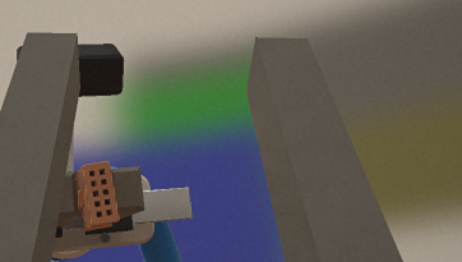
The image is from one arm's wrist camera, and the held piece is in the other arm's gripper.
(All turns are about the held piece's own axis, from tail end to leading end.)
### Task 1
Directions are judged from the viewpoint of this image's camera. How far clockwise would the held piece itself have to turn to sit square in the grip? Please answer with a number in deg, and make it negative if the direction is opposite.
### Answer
5
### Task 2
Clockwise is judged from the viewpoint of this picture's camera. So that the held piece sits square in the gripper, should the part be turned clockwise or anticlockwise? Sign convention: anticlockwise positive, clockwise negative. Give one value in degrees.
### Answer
-5
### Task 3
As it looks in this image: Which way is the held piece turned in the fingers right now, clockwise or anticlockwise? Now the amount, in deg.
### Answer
Anticlockwise, 5°
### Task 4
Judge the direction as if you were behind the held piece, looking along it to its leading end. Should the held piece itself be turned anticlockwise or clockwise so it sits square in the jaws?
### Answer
Anticlockwise
